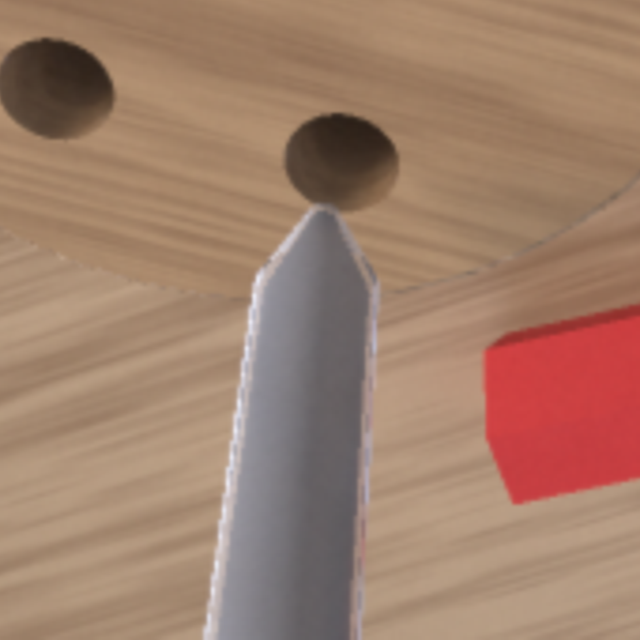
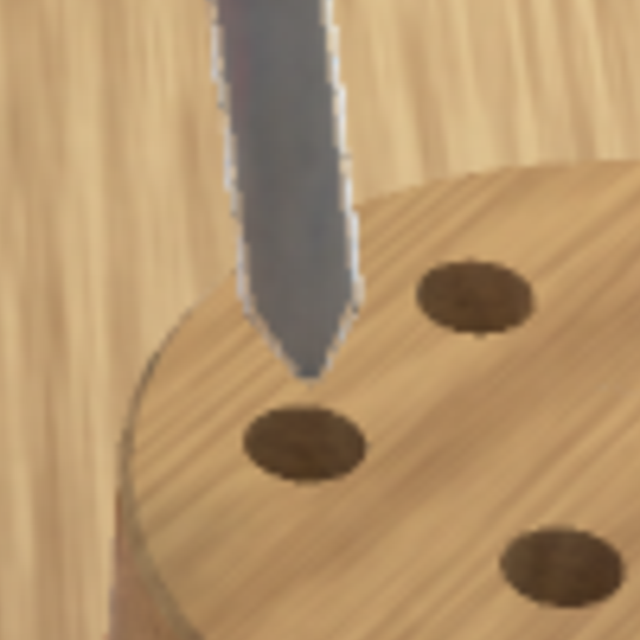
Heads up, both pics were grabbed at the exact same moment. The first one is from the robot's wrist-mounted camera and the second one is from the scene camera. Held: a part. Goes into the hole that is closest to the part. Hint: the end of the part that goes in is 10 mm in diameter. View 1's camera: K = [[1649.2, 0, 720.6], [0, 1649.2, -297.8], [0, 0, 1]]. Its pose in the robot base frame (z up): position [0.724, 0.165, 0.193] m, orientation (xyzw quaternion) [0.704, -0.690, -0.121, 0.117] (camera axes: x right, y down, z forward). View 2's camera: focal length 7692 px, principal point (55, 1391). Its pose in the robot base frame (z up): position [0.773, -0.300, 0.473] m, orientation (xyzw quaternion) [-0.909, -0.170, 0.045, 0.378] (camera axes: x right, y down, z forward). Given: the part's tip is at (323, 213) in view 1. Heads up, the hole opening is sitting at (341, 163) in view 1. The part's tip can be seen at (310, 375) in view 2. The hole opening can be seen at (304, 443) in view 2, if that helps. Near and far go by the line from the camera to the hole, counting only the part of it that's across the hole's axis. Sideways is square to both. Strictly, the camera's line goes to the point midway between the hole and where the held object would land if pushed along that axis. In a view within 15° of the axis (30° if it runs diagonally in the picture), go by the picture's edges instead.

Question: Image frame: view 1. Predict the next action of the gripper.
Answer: Swing the part's tail end 11° to the left and 2° toward the viewer, pivoting on its tip. Then push it straight in.
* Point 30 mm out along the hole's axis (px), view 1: (250, 405)
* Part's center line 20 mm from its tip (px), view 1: (306, 398)
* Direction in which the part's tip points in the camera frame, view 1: [-0.15, -0.43, 0.89]
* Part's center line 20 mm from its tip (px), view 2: (291, 201)
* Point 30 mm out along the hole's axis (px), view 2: (330, 155)
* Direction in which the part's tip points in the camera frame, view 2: [0.11, 0.61, 0.78]
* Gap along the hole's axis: 7.3 mm
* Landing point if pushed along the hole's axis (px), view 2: (304, 444)
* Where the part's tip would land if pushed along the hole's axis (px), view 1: (342, 163)
